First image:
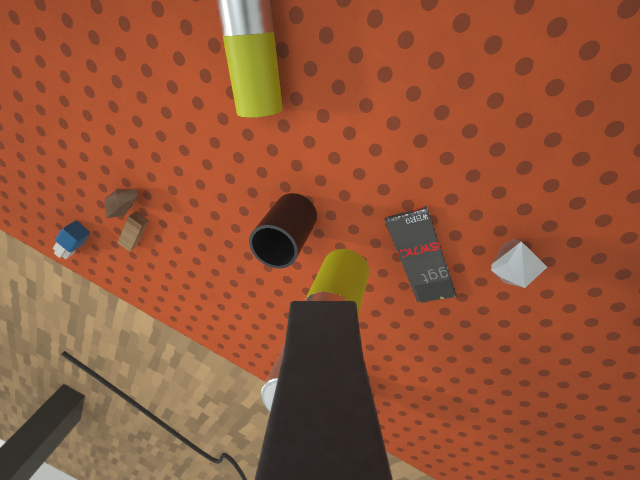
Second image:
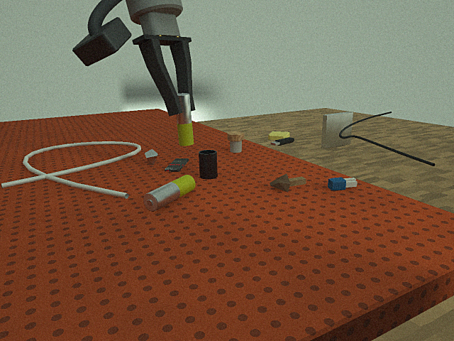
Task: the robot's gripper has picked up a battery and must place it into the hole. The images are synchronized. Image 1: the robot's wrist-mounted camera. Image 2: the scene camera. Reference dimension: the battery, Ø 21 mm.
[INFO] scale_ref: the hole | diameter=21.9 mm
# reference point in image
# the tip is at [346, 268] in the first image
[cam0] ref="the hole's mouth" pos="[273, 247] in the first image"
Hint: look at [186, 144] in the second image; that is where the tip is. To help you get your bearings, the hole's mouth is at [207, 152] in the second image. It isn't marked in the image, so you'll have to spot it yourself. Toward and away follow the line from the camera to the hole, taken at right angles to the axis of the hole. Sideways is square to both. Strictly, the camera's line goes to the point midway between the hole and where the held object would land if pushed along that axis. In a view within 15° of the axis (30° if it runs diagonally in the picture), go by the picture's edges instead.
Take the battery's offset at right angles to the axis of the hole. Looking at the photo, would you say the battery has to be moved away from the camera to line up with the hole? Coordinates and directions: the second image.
No

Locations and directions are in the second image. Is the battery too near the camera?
No

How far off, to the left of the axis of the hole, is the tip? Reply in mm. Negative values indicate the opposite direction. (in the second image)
28.8

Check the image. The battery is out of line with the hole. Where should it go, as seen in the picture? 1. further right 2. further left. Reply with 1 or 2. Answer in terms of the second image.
1

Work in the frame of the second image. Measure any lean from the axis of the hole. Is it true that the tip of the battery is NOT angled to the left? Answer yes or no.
yes

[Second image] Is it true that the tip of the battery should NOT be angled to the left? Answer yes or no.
no

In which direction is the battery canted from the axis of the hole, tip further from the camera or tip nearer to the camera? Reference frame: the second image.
Further

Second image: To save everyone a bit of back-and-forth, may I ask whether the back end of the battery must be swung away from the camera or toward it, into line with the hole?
Away
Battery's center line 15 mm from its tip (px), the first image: [338, 288]
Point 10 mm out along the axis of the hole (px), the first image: [265, 259]
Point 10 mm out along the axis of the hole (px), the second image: [207, 144]
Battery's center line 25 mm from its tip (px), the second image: [184, 126]
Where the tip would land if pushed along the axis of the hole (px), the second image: [186, 148]
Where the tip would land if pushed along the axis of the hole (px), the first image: [348, 260]

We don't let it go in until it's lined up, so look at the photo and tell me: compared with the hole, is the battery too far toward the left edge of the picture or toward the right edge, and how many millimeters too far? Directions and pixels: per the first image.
Toward the right edge, 34.8 mm
